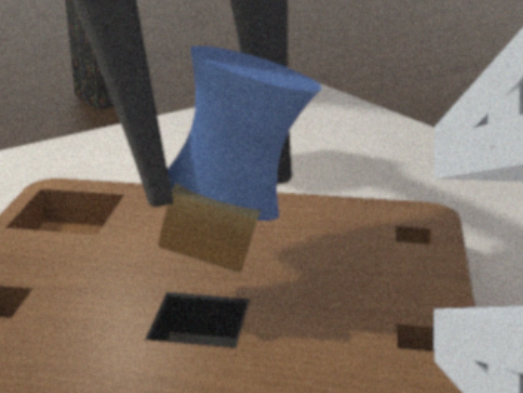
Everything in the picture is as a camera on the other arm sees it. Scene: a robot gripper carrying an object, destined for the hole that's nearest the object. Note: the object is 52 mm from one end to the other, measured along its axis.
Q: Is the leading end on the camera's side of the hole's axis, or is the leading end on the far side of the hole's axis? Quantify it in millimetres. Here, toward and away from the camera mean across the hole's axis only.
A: far side, 6.8 mm

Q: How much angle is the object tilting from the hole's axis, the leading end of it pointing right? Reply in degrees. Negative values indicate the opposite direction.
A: -15

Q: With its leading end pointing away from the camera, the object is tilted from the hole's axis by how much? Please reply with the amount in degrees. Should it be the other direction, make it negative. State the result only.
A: 3

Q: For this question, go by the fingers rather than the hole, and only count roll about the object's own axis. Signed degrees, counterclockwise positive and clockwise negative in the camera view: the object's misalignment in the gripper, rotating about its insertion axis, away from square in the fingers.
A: -30°

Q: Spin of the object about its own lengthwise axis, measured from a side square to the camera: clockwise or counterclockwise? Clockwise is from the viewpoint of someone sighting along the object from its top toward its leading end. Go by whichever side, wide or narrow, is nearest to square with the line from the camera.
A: clockwise

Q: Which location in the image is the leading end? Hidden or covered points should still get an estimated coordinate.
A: [207, 240]

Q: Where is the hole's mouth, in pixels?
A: [199, 318]

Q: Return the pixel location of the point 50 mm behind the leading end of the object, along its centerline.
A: [254, 74]

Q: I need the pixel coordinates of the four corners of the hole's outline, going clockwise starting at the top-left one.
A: [168, 293], [247, 299], [233, 346], [148, 338]

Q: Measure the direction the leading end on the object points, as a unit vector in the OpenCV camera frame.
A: [-0.26, 0.83, 0.50]

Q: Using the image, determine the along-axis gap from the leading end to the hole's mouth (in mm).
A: 21.6 mm

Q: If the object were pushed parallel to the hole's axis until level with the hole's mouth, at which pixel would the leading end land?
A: [208, 305]

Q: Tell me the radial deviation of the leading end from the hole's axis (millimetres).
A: 7.4 mm
